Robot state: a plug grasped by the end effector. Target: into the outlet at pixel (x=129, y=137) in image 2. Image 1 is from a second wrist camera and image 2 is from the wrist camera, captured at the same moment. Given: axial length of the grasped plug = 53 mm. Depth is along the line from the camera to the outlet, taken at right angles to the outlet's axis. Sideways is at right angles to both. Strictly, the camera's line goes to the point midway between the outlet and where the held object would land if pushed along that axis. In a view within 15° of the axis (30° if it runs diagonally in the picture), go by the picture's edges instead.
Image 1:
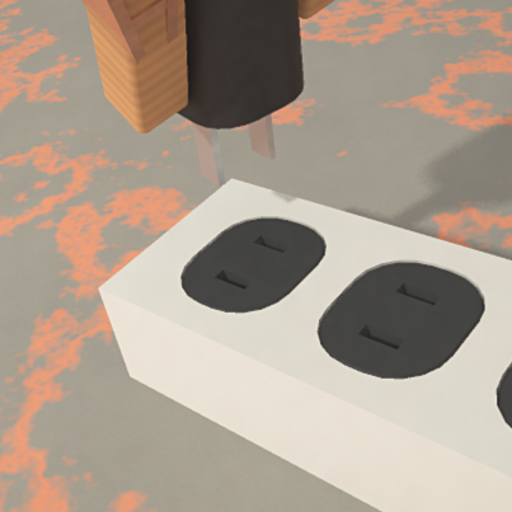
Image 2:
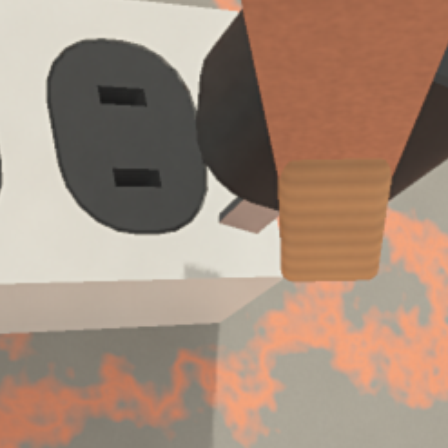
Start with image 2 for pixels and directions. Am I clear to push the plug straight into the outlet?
Not yet. Twist the plug 16° counterclockwise, as seen from its top. Shift the plug 16.1 mm left. Then slide it straight in.
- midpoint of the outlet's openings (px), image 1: (253, 261)
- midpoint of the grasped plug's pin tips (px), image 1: (239, 167)
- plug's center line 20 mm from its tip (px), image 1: (225, 73)
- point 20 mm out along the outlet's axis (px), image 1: (239, 174)
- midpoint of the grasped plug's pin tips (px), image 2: (240, 184)
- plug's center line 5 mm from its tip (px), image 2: (254, 170)
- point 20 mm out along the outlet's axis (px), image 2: (180, 72)
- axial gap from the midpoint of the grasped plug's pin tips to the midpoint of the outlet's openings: 11.7 mm
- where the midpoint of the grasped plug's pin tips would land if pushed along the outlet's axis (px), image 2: (207, 214)
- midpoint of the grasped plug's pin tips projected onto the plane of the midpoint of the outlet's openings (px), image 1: (246, 215)

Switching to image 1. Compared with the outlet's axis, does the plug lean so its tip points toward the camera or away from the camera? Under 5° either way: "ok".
ok

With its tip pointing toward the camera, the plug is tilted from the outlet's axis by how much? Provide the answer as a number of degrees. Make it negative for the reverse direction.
-1
